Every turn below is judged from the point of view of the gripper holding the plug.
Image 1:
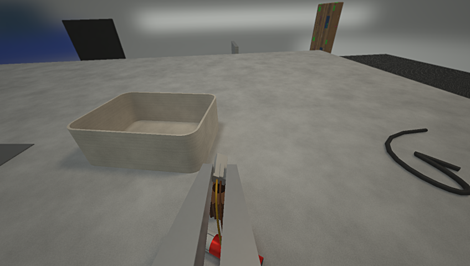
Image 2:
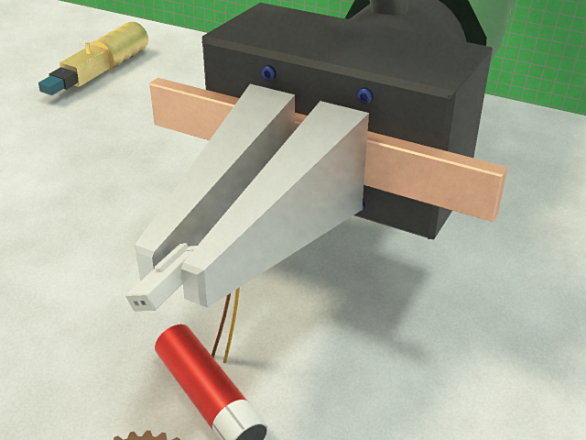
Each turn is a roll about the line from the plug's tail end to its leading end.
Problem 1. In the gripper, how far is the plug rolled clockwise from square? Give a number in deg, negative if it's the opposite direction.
25.1
